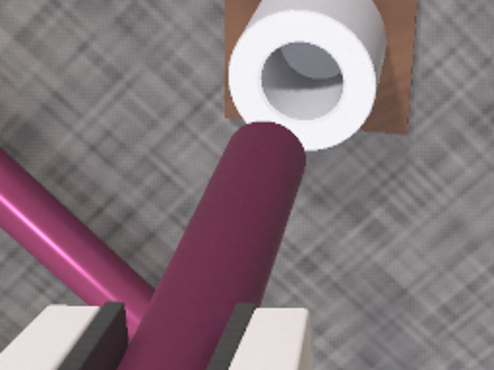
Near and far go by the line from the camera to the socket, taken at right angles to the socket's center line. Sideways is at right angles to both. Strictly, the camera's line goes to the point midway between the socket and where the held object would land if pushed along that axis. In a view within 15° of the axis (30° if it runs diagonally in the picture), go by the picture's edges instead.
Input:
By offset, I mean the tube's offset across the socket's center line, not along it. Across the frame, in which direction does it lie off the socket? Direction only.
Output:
left
